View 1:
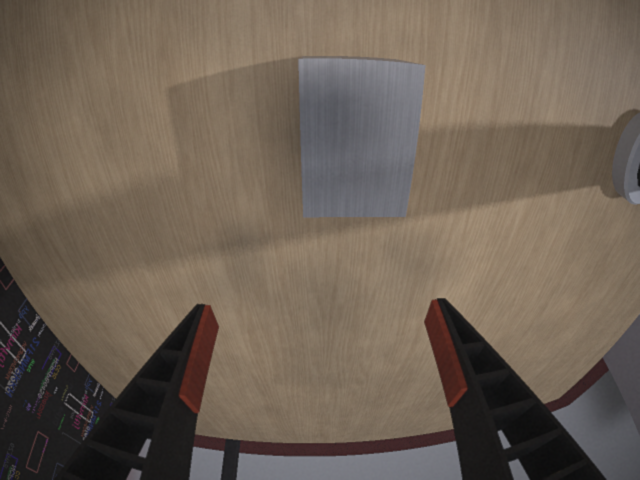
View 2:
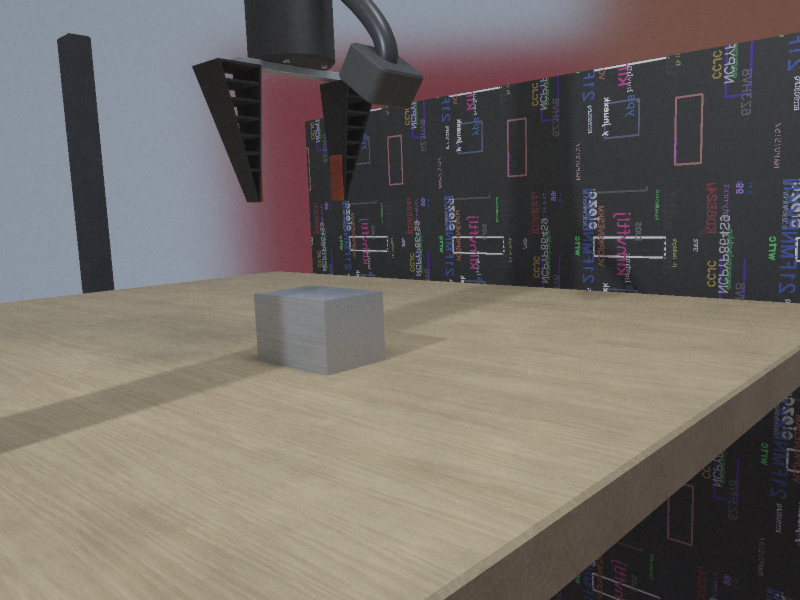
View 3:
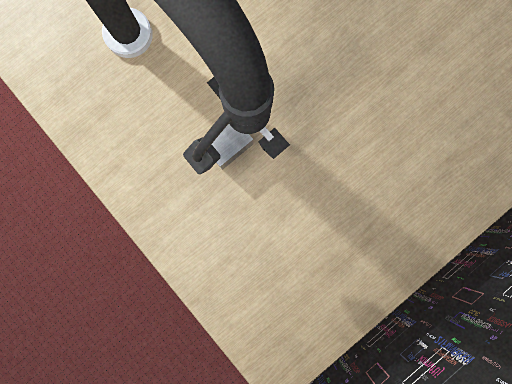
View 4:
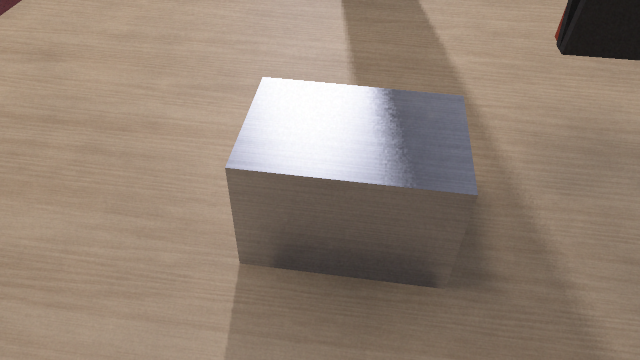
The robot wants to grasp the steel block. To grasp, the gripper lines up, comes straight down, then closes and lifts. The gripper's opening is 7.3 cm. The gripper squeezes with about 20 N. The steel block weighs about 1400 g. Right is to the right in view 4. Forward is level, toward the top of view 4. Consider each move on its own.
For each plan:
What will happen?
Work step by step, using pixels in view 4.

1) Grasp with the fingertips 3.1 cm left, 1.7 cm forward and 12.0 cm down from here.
Open fingertips: (345, 330) and (358, 186)
Their height above the table: -0.9 cm
Way in: a finger hits the table at (347, 170).
Answer: A finger hits the table on the way in.

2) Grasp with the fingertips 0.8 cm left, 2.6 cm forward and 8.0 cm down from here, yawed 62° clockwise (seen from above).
Open fingertips: (329, 187) and (504, 141)
Their height above the table: 3.0 cm
Way in: a finger hits the steel block at (336, 160).
Answer: A finger hits the steel block on the way in.

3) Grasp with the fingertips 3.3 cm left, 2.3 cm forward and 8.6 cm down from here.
Open fingertips: (345, 257) and (359, 119)
Their height above the table: 2.4 cm
Way in: clear.
The fingers overlap it by 2.4 cm from their tips.
Width at the pads: 5.1 cm
Once gripped, the pads press on it head-on.
Weight: about 1400 g
Center of mass: (351, 179), 0.1 cm horizontally from the middle of where it's gripped
The pads can hold that.
Answer: It's held firmly, and lifts cleanly.

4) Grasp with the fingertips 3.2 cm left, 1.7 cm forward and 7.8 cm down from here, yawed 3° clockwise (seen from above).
Open fingertips: (342, 256) and (368, 112)
Their height above the table: 3.3 cm
Way in: clear.
The fingers overlap it by 1.5 cm from their tips.
Width at the pads: 5.1 cm
Once gripped, the pads press on it head-on.
Weight: about 1400 g
Center of mass: (351, 179), 0.3 cm horizontally from the middle of where it's gripped
The pads can hold that.
Answer: It's held firmly, and lifts cleanly.

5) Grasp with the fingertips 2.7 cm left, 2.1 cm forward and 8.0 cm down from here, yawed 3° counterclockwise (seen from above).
Open fingertips: (372, 251) and (369, 110)
Their height above the table: 3.1 cm
Way in: clear.
The fingers overlap it by 1.7 cm from their tips.
Width at the pads: 5.2 cm
Once gripped, the pads press on it about 5° from head-on.
Weight: about 1400 g
Center of mass: (351, 179), 0.7 cm horizontally from the middle of where it's gripped
The pads can hold that.
Answer: It's held firmly, and lifts cleanly.
